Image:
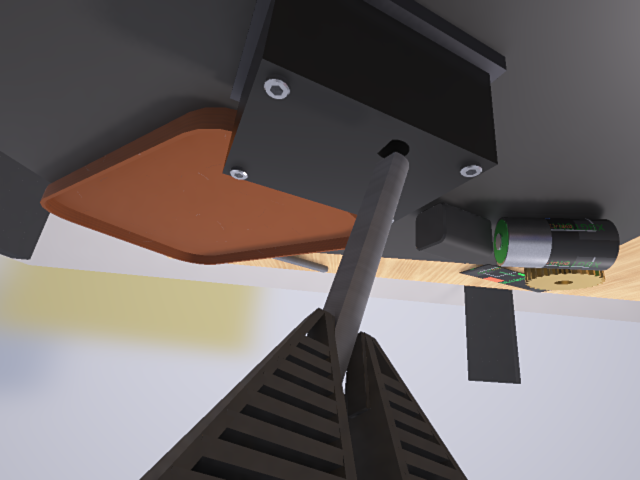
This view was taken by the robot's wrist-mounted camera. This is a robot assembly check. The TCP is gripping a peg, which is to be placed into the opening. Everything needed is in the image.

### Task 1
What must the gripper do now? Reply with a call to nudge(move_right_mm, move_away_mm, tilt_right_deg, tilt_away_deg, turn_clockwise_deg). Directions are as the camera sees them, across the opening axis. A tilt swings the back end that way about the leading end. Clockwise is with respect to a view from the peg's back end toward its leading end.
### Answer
nudge(0.0, 8.0, 13, 8, -8)
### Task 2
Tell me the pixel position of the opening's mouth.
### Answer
[392, 149]
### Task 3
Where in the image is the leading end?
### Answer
[392, 163]
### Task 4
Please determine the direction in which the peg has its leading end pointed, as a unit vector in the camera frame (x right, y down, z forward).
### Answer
[0.33, -0.84, 0.43]
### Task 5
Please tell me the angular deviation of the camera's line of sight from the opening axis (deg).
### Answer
53.5
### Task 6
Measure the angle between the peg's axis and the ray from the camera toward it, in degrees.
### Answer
48.6
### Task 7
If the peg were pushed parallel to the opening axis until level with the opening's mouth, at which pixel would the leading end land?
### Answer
[393, 132]
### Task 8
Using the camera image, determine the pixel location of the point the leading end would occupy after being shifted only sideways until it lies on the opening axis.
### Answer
[391, 179]
